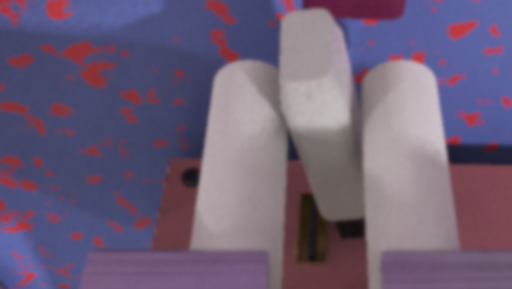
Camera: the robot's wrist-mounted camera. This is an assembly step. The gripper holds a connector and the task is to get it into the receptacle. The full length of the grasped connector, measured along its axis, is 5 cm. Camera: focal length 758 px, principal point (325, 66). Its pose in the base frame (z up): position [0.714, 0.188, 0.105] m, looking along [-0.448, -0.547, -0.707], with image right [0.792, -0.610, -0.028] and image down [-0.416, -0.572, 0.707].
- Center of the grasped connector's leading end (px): (352, 203)
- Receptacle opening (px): (312, 226)
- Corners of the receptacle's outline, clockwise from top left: (300, 193), (327, 193), (325, 262), (296, 262)
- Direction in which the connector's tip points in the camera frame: [0.16, 0.60, 0.78]
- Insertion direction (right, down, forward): [0.00, 0.71, 0.71]
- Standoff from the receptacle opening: 1.4 mm
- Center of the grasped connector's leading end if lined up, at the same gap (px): (312, 222)
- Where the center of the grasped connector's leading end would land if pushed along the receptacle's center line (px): (352, 208)
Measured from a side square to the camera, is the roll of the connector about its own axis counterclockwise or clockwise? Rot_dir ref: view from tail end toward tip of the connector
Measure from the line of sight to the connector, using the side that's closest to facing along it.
Clockwise
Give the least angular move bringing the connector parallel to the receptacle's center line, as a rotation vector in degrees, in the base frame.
[-6, 5, -9]
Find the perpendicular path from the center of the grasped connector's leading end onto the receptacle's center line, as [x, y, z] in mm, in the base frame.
[-5.9, 4.6, 4.5]
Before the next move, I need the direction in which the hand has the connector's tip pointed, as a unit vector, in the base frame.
[-0.47, -0.87, -0.13]
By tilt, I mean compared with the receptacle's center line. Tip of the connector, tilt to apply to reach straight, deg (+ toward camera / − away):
8°
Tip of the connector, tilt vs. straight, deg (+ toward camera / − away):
-8°
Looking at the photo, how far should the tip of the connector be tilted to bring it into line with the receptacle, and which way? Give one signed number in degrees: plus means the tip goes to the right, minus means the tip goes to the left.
-9°
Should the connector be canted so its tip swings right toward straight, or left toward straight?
Left
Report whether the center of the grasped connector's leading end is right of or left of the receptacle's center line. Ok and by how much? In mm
Right, 7.6 mm
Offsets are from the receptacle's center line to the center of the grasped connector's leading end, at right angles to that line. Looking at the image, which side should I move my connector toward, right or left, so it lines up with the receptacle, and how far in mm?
Left, 7.6 mm
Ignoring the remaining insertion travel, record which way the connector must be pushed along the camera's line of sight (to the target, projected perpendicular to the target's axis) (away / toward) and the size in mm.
Toward, 4.4 mm
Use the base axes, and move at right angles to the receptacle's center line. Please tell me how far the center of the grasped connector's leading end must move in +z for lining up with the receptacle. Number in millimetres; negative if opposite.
4.5
